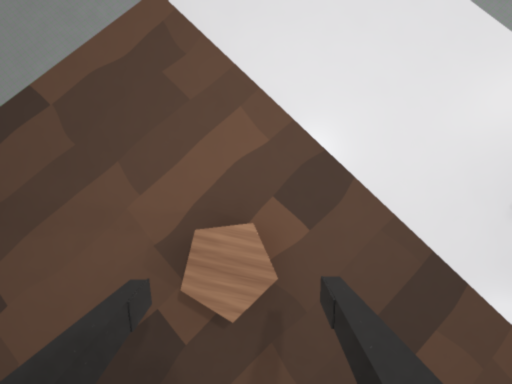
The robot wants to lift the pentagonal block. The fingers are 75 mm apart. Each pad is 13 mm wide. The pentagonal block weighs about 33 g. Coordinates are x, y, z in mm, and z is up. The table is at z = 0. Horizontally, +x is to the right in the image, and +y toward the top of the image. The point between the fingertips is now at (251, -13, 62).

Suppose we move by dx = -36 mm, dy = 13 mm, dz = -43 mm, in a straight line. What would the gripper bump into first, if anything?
The pentagonal block

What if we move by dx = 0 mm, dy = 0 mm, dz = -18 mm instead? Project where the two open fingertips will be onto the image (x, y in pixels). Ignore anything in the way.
(166, 282) and (310, 279)

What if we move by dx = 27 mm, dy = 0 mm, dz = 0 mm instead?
(211, 291) and (381, 288)

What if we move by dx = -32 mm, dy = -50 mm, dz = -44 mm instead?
(125, 359) and (250, 357)

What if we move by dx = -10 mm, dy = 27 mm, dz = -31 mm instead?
(162, 229) and (287, 227)

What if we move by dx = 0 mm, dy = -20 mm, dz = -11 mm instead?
(158, 329) and (315, 327)

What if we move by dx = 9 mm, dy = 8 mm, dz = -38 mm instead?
(195, 260) and (316, 259)

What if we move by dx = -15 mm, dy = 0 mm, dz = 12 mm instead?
(98, 299) and (290, 296)
